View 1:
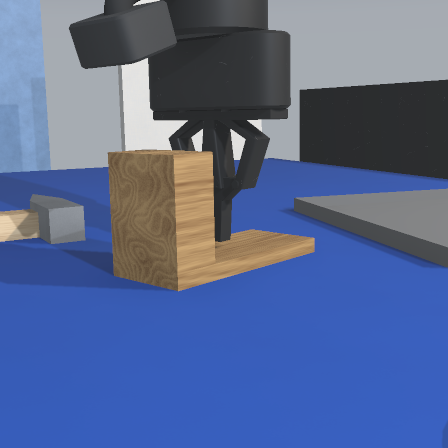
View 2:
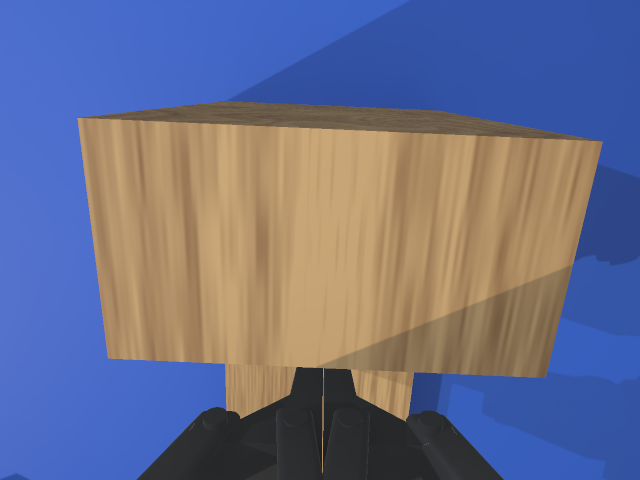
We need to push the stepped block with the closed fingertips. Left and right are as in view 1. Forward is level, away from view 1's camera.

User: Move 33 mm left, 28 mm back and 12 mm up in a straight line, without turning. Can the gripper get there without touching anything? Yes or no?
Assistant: No
